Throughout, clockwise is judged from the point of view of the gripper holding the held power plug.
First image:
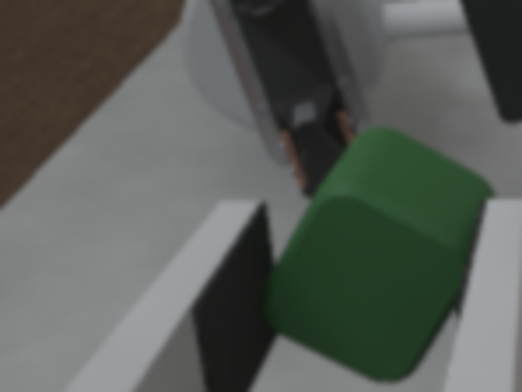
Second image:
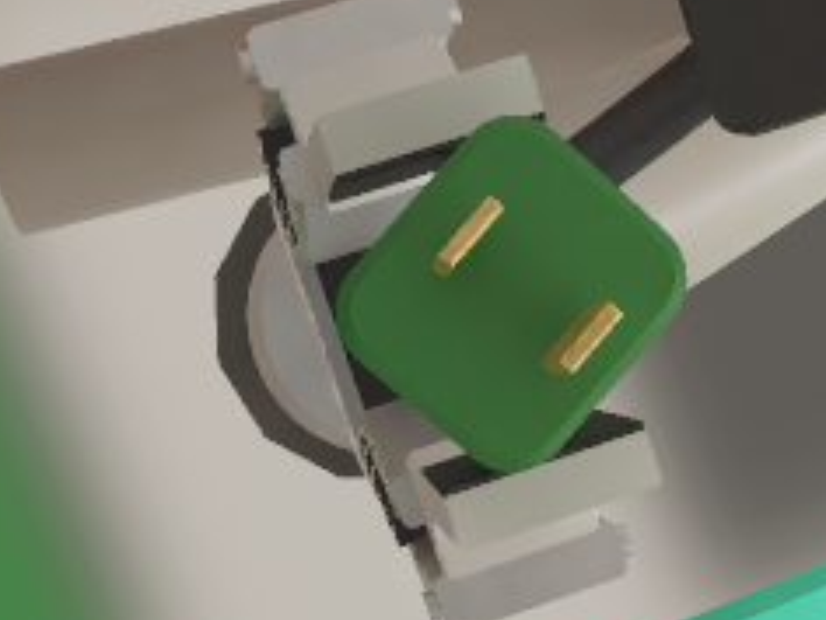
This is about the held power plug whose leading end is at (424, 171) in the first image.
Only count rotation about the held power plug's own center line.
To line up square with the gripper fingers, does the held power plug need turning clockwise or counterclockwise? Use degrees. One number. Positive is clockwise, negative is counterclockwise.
-31

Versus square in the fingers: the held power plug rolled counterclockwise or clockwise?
Clockwise
